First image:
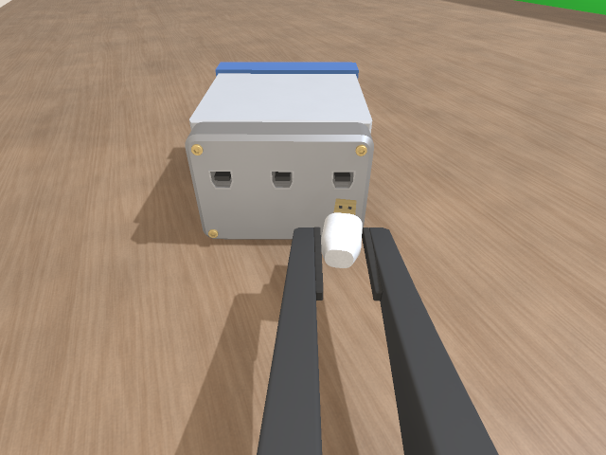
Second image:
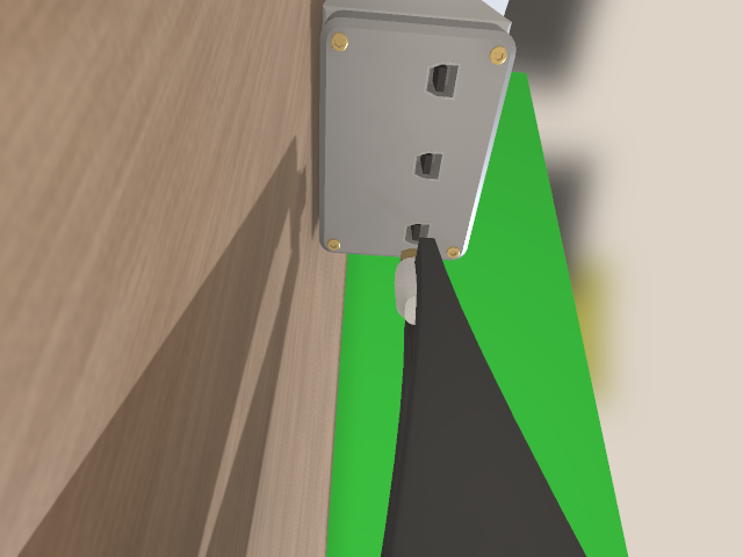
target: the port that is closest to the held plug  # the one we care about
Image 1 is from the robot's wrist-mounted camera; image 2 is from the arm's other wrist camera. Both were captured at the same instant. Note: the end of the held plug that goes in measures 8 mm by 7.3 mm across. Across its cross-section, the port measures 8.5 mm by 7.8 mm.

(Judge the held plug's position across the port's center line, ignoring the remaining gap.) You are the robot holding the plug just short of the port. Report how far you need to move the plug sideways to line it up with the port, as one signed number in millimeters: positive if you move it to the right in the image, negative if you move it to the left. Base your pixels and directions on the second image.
+3 mm
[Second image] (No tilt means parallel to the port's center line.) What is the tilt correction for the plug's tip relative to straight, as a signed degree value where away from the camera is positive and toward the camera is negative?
-9°
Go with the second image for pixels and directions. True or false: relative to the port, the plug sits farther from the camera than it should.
False
